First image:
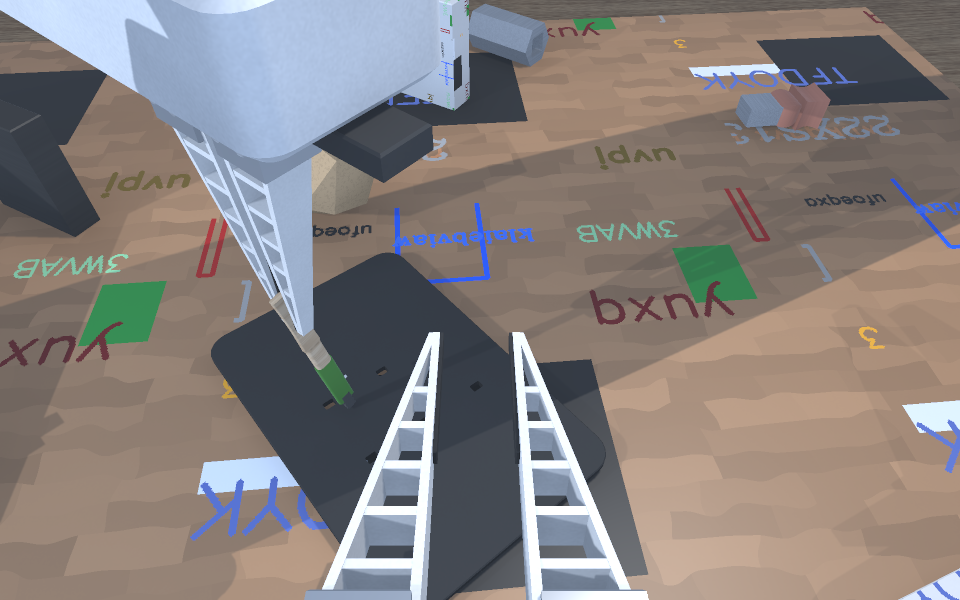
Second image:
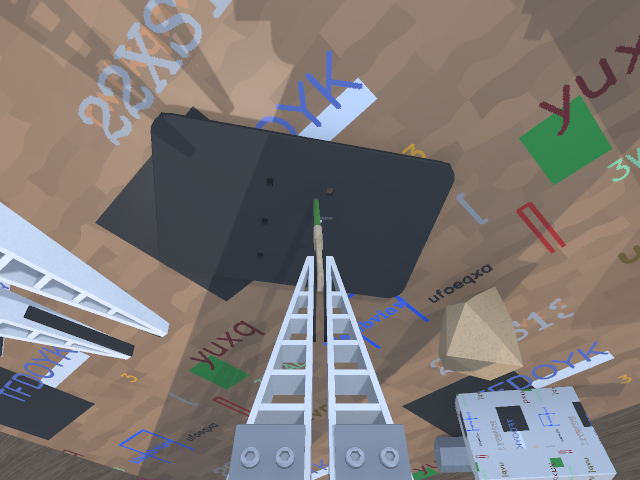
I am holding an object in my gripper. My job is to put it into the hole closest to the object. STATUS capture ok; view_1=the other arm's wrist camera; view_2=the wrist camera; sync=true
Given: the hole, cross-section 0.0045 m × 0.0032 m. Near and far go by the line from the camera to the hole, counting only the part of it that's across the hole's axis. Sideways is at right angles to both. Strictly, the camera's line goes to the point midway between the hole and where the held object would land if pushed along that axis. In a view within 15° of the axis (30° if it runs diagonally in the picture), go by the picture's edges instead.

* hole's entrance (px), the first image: x=329, y=404
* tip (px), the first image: x=350, y=403
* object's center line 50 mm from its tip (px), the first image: x=304, y=333
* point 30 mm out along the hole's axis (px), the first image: x=314, y=356
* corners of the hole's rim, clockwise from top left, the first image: x=322, y=404, x=332, y=398, x=336, y=403, x=326, y=410
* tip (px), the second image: x=315, y=201
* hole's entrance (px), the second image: x=329, y=191
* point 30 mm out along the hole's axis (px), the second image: x=331, y=229
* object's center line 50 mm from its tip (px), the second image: x=318, y=253
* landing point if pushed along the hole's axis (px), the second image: x=315, y=199
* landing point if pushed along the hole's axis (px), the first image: x=350, y=405
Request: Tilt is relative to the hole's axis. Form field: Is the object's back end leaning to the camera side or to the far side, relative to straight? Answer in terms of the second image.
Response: The back end leans 10° to the camera side.
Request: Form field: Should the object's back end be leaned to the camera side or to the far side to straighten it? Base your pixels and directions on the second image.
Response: The back end should be leaned 10° to the far side.
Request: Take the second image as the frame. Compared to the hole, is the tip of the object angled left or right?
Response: Left.
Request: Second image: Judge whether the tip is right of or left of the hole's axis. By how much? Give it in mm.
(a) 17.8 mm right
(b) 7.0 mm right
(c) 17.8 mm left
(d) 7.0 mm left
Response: d
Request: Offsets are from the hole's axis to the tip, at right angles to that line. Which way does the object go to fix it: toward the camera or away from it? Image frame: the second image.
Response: Toward the camera, 4.6 mm.
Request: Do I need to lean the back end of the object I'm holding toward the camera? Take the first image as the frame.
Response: No.
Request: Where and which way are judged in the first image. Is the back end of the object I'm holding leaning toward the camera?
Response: Yes.
